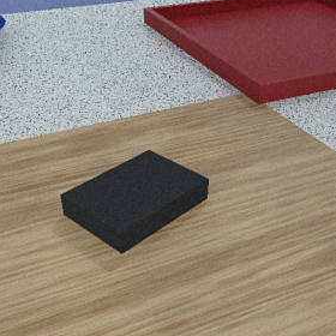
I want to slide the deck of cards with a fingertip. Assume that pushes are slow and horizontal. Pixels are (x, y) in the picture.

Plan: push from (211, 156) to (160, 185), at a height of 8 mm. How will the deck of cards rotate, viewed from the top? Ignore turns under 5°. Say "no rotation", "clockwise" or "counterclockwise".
no rotation

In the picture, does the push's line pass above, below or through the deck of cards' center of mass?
Through it

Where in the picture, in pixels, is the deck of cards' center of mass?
(136, 196)
